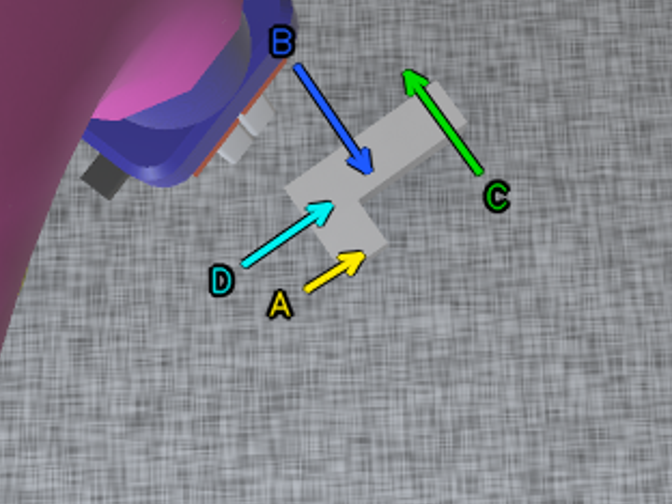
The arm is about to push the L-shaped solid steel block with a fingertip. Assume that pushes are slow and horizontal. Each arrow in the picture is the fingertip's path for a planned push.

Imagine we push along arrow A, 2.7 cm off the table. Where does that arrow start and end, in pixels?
From (307, 288) to (360, 255)

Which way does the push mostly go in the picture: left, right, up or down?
right

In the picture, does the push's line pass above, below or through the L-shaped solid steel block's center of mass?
Below it

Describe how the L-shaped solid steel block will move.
It slides, and turns counterclockwise by about 20° (seen from above).
